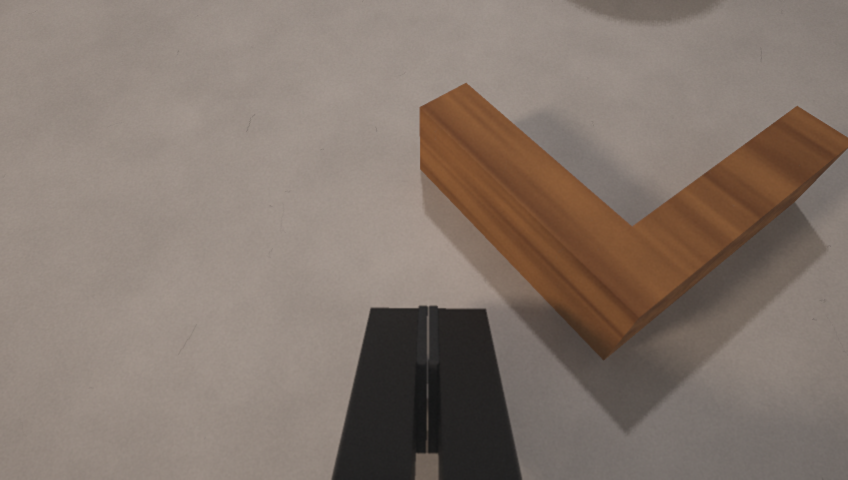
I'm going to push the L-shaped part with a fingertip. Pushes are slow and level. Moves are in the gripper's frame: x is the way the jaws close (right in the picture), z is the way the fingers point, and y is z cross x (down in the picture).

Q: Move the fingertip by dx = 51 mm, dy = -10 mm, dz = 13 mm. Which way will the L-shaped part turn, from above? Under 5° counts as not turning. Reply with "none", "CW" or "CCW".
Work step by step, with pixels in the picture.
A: The push goes from [427, 346] to [627, 288].
In the picture, it goes mostly right.
The center of mass is at [619, 212].
The push's line passes below the center of mass.
Pushing right, below the center of mass, turns it counterclockwise.
Answer: CCW
